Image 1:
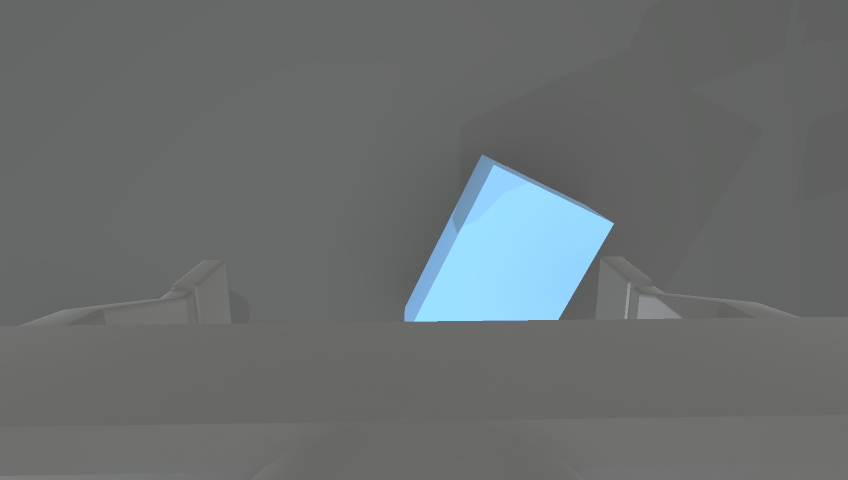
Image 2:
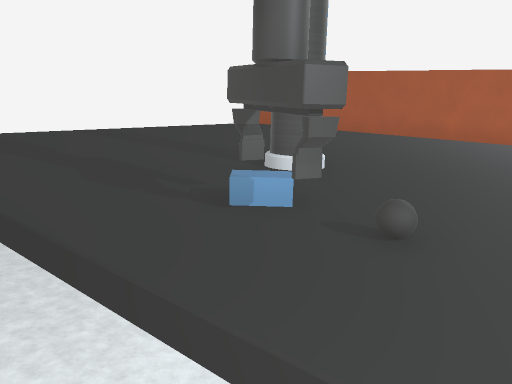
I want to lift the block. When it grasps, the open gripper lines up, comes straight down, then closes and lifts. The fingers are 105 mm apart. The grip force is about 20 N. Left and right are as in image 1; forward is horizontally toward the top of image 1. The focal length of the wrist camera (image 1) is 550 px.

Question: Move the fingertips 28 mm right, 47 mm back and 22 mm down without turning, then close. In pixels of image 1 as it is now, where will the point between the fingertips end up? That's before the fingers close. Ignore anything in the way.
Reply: (495, 402)

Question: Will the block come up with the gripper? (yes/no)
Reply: no

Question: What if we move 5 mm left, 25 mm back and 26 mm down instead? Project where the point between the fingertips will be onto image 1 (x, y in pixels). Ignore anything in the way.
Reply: (400, 340)
